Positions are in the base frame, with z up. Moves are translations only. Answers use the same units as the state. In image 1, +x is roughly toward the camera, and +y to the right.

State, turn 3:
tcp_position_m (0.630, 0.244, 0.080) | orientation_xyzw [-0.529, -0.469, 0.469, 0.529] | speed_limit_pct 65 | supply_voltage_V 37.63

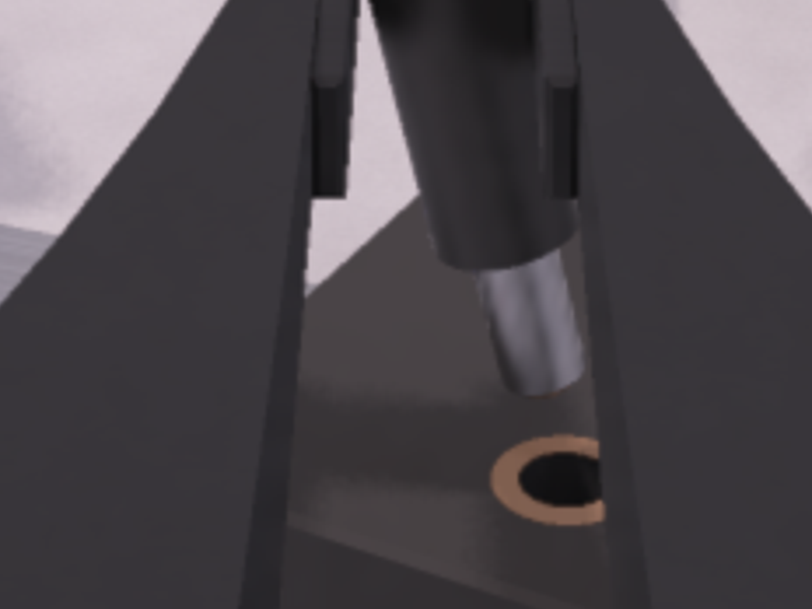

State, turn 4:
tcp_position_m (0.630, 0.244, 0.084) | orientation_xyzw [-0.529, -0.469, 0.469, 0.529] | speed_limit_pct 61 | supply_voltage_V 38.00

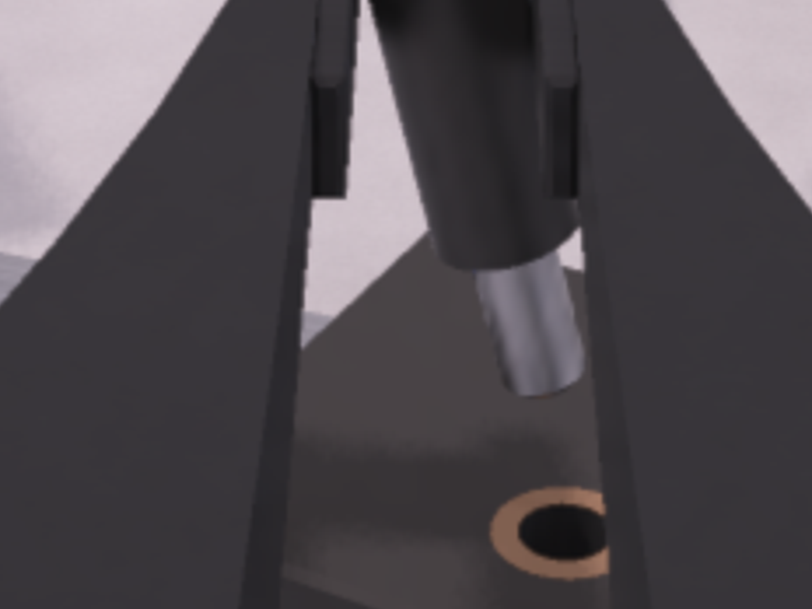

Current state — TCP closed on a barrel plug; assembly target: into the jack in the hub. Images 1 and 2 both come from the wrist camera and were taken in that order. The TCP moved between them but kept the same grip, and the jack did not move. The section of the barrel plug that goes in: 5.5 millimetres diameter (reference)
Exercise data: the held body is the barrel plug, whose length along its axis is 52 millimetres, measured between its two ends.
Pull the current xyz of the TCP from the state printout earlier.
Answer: (0.630, 0.244, 0.084)
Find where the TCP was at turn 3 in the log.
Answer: (0.630, 0.244, 0.080)
